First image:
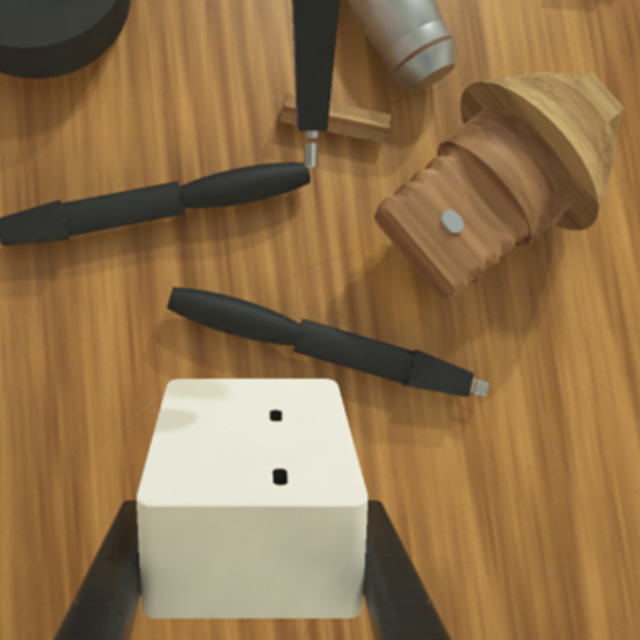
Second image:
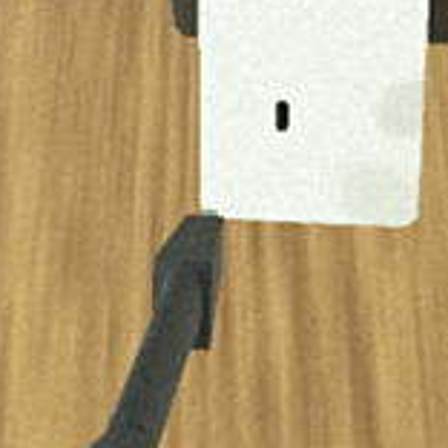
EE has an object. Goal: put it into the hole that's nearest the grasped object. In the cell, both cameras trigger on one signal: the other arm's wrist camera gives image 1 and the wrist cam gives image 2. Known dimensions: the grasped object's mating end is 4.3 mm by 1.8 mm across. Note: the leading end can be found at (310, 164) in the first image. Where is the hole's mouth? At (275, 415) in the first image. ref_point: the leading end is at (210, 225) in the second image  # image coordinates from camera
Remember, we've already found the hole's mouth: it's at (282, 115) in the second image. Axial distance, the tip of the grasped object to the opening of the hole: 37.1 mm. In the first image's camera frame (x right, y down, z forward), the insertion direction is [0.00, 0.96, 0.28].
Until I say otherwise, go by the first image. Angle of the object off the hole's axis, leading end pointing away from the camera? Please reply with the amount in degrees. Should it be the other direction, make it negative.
2

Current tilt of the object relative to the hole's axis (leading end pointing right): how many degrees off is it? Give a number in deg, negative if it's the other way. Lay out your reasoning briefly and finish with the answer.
Leading end at (310, 164)
10 mm back along its center line: (312, 87)
If it were straight, that would be at (312, 87)
The difference has a component of 0.3 px right
At about 7.65 px/mm, that's 0.3 / 7.65 = 0.0 mm
Its back end leans asin(0.0 / 10) = 0° that way
=> 0

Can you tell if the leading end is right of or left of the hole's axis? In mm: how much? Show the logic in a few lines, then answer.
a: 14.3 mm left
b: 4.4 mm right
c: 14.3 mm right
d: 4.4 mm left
Leading end at (310, 164), hole at (275, 415)
Gap along the axis ≈ 37.1 mm
Pushed straight in, it lands at (305, 417)
Its miss has a component of 29.4 px right
Scale that way ≈ 6.73 px/mm
Offset = 29.4 / 6.73 = 4.4 mm
=> b

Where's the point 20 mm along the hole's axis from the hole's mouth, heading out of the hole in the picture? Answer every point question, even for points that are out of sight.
(277, 285)

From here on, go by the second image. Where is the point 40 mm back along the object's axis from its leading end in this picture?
(149, 393)

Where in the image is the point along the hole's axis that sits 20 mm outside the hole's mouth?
(266, 173)

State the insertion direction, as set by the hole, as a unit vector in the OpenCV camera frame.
[0.19, -0.37, 0.91]

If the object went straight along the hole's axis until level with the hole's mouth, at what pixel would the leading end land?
(248, 110)
